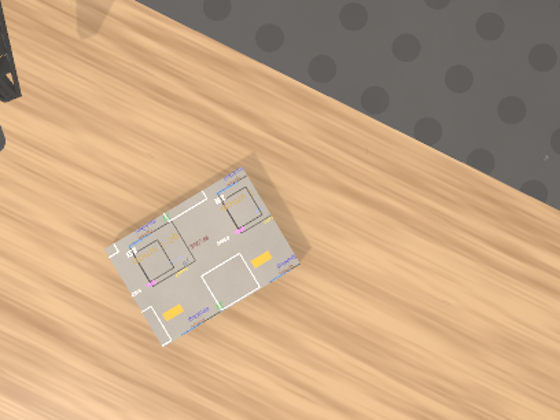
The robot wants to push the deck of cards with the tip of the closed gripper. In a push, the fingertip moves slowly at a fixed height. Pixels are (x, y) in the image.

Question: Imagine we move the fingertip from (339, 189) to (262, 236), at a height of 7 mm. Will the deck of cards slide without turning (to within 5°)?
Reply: Yes
